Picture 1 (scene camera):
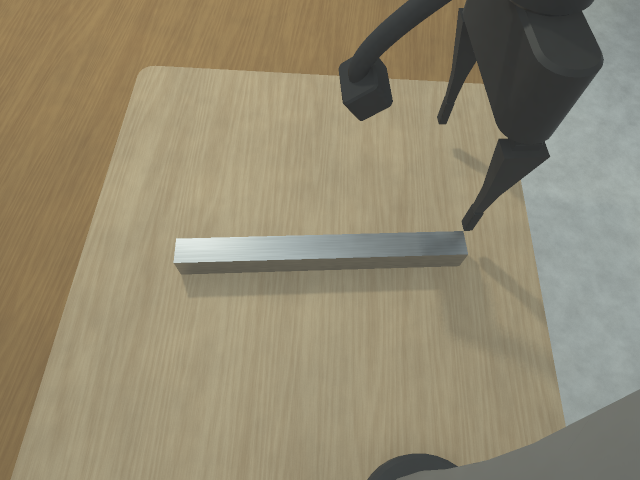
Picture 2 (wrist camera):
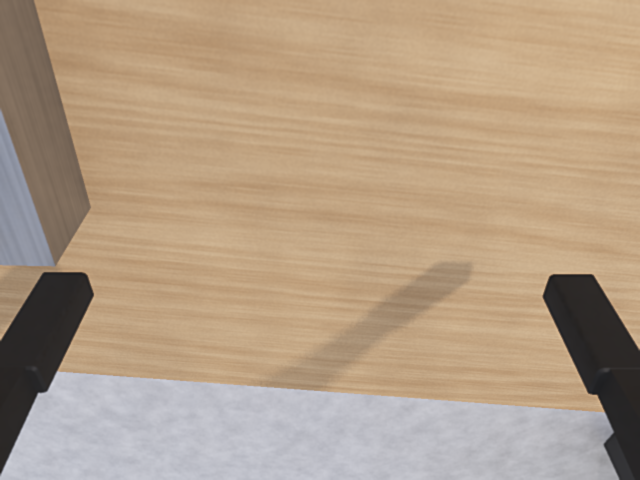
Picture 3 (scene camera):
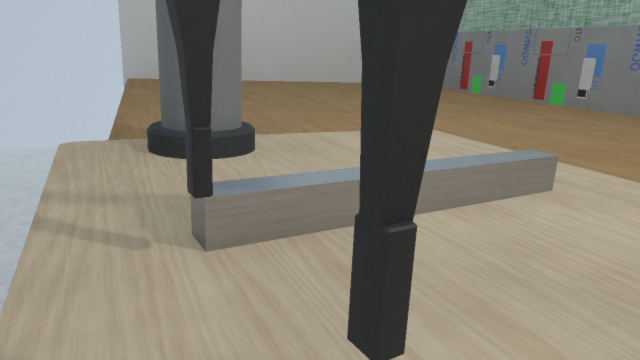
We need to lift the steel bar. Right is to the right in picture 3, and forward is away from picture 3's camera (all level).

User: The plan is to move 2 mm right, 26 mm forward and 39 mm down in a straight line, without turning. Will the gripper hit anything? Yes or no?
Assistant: Yes
